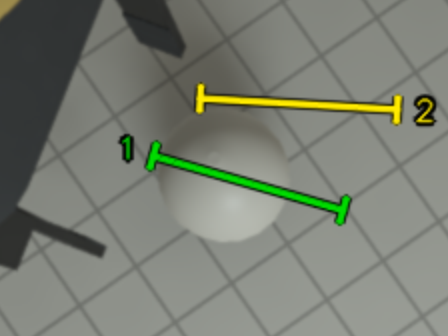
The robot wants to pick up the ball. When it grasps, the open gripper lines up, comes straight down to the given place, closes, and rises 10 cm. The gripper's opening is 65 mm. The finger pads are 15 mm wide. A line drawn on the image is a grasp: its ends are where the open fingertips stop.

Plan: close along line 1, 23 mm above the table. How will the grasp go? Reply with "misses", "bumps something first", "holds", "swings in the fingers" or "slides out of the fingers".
holds
